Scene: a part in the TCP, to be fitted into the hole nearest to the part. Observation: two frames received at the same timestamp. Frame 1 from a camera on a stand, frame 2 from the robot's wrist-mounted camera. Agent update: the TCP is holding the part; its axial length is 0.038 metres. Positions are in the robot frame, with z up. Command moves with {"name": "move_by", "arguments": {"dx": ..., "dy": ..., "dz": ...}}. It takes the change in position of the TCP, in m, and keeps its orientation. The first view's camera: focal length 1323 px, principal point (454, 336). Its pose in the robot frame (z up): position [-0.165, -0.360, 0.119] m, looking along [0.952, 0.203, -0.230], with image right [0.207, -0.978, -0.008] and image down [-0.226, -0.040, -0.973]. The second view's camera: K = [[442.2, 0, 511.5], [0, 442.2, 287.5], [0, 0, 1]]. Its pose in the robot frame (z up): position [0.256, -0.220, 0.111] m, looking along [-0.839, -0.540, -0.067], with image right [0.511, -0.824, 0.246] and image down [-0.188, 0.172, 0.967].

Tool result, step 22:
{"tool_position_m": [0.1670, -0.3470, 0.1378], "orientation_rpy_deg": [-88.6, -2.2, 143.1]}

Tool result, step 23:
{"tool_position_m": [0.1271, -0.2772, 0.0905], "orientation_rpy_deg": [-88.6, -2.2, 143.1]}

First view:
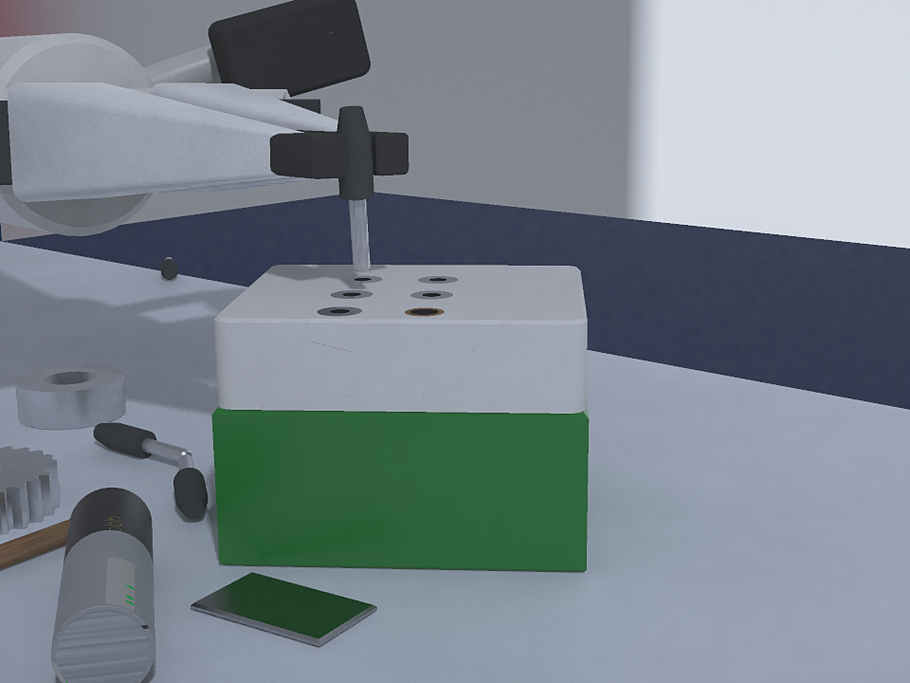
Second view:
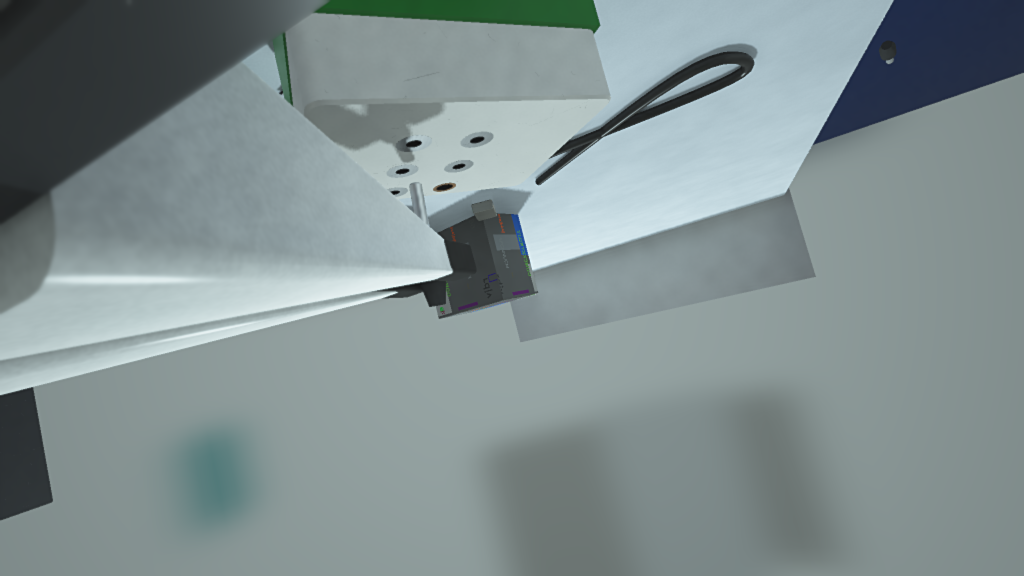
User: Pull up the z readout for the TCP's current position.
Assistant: 0.0905 m
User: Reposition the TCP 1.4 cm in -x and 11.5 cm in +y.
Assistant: {"name": "move_by", "arguments": {"dx": -0.0140, "dy": 0.1150, "dz": 0.0000}}
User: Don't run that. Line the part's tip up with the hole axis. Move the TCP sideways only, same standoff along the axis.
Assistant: {"name": "move_by", "arguments": {"dx": -0.0031, "dy": 0.0017, "dz": 0.0000}}
